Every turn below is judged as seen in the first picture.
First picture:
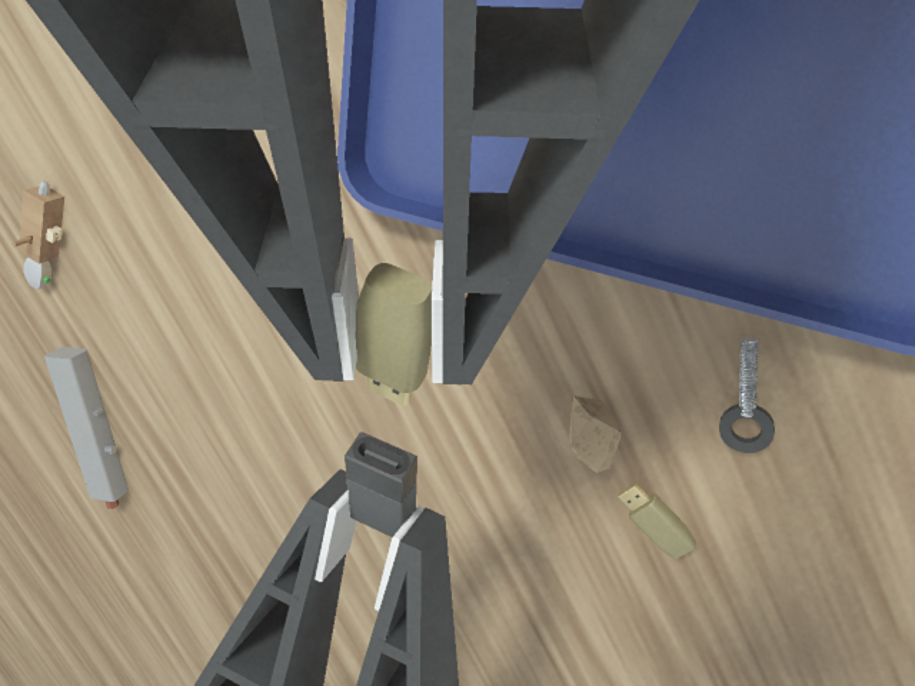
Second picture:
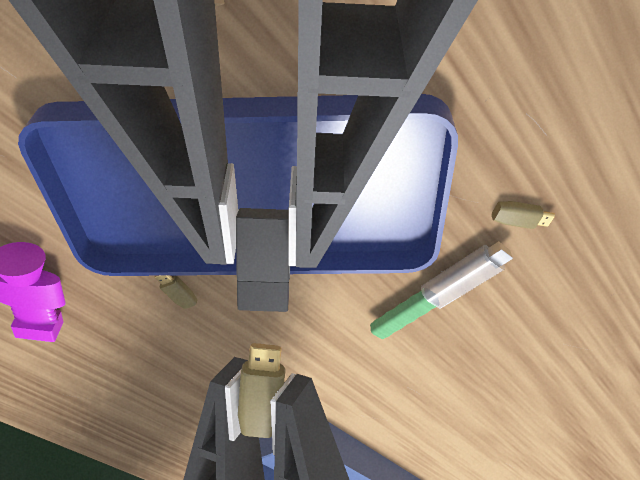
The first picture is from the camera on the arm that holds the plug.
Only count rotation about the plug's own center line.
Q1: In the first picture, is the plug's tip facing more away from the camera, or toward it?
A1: Away

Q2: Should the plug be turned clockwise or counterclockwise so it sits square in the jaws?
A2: Counterclockwise

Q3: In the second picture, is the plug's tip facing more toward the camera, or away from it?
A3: Toward
